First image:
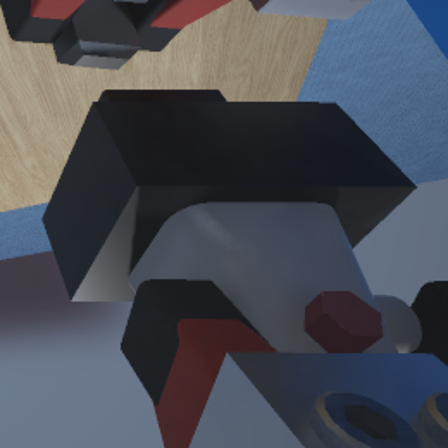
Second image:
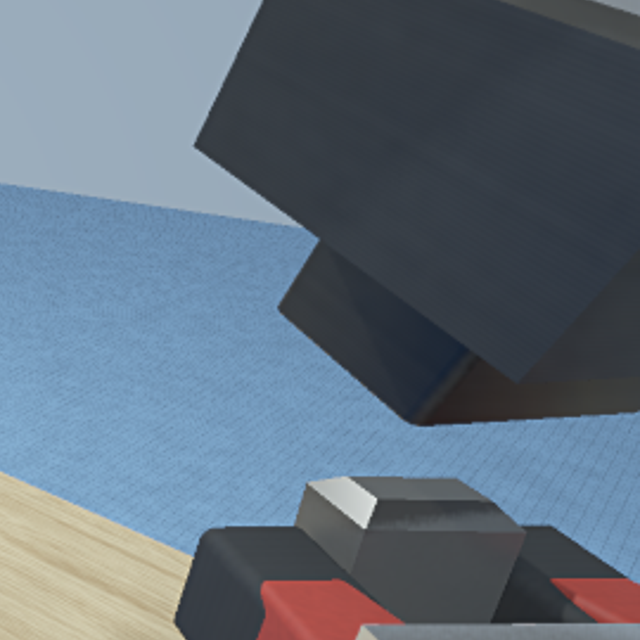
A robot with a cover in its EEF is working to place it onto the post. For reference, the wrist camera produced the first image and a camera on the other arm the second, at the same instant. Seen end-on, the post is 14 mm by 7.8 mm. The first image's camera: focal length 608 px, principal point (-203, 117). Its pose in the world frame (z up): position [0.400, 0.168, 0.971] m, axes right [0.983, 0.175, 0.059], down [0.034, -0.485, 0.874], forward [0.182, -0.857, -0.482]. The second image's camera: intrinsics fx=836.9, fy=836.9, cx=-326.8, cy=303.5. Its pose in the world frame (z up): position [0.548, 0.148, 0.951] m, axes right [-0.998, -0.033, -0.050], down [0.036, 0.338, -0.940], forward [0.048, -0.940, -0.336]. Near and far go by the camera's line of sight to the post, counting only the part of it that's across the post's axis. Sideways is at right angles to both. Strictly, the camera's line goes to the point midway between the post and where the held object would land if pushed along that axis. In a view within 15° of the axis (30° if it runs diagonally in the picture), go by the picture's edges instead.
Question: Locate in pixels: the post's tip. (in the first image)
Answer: (101, 62)

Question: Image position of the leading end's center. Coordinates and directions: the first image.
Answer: (145, 119)

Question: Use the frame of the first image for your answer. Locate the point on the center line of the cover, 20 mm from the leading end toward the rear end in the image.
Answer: (195, 201)

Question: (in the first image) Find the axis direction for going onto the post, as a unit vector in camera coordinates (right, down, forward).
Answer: [-0.01, -0.87, 0.49]

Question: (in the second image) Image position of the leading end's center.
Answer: (445, 357)

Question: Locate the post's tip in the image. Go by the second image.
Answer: (417, 488)

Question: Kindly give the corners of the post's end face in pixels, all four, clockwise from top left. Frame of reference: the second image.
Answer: (346, 476), (456, 477), (492, 500), (377, 499)

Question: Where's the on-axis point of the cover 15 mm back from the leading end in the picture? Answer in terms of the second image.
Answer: (570, 203)

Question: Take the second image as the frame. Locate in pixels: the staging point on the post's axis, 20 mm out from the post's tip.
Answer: (488, 283)

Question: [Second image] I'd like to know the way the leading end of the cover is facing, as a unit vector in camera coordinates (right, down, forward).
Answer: [-0.06, 0.80, 0.60]

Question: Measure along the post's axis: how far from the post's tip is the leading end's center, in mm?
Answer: 14.2 mm

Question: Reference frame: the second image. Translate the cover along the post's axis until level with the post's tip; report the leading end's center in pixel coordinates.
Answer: (396, 502)

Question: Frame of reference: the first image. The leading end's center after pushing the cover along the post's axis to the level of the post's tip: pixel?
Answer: (124, 57)

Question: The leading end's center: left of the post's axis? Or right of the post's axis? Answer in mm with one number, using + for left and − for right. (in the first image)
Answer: -4.3

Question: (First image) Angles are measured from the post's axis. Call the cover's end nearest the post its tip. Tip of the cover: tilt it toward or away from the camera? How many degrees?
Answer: Toward, 16°

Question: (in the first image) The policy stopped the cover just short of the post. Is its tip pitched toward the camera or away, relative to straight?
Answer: Its tip is pitched away from the camera.

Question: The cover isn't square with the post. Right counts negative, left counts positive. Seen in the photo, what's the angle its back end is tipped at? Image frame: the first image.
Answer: -8°

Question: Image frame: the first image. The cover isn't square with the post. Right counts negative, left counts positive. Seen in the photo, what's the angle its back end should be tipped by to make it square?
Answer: 8°

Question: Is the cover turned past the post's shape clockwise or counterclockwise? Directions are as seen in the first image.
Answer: counterclockwise

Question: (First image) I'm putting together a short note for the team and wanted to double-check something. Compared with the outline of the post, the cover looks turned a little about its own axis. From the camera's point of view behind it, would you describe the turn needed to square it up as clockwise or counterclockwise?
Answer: Clockwise

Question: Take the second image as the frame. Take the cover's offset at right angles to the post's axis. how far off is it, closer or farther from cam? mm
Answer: closer, 4.3 mm

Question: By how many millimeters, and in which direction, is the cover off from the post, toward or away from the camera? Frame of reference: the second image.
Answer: 4.3 mm toward the camera
